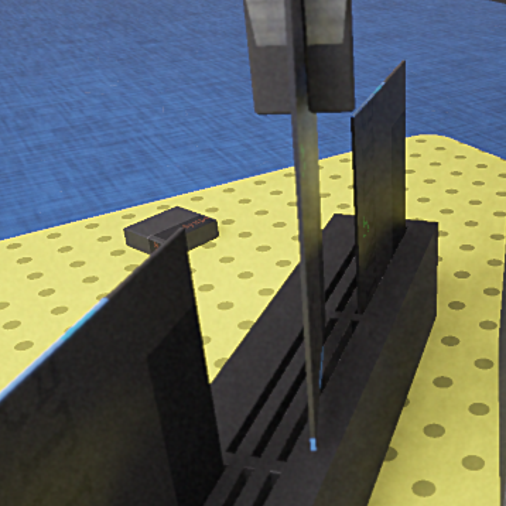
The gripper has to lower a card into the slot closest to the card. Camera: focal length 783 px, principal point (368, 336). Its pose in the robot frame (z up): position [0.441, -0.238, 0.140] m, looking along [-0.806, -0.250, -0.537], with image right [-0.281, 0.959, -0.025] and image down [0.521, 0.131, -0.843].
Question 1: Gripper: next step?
Swing the card's upper end 2.7° toward the camera, pivoting on its leading end. Twist it 15.4° clockwise, as seen from its upper end. Shift the card 0.7 mm right and 1.6 mm away from the camera. Then slide it straight in.

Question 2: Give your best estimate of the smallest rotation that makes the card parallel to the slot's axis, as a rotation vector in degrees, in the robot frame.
[0, 3, 0]

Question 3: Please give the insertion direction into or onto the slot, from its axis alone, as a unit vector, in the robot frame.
[0.00, 0.00, -1.00]

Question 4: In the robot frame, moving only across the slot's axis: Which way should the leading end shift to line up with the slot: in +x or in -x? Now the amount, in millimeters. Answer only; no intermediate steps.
1.7 mm -x

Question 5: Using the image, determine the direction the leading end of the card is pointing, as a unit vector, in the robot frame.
[0.05, 0.00, -1.00]

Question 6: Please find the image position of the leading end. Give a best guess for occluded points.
(319, 376)

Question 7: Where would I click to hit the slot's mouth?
(322, 381)

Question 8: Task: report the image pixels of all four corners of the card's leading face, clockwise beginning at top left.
(322, 321), (325, 321), (316, 446), (311, 446)

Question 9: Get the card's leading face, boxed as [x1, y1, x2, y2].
[311, 321, 325, 446]

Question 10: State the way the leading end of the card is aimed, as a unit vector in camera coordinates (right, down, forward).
[0.01, 0.87, 0.50]

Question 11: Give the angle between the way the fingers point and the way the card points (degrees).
2.9

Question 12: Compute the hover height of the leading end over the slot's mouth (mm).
2.7

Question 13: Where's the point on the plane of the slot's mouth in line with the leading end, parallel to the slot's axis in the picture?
(320, 386)

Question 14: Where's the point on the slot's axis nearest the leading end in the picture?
(322, 372)

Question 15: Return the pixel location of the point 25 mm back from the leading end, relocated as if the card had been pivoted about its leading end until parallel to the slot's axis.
(312, 278)
